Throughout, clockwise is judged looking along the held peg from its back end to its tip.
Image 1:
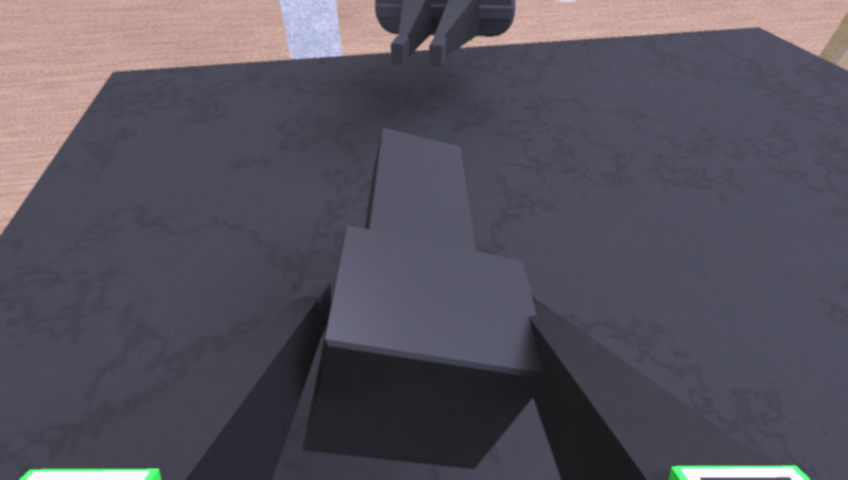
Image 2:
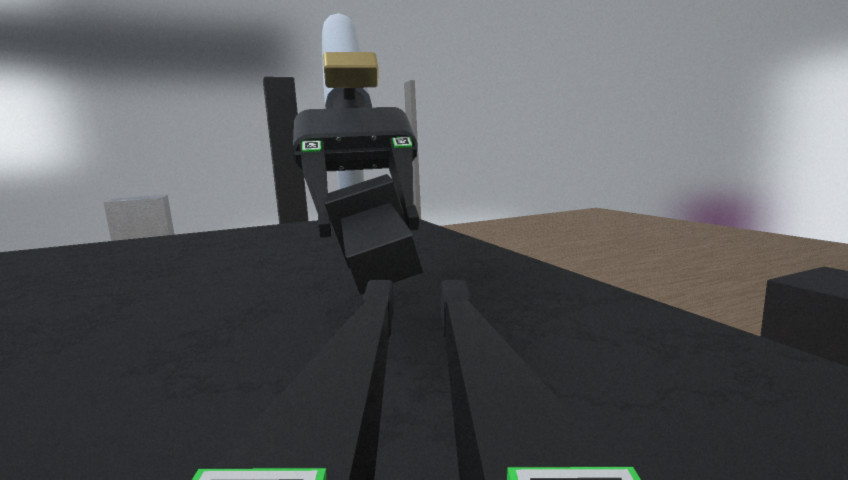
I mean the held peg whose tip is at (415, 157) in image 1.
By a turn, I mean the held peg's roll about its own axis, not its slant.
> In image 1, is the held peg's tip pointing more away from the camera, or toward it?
Away
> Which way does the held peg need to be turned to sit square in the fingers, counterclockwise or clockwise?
Counterclockwise
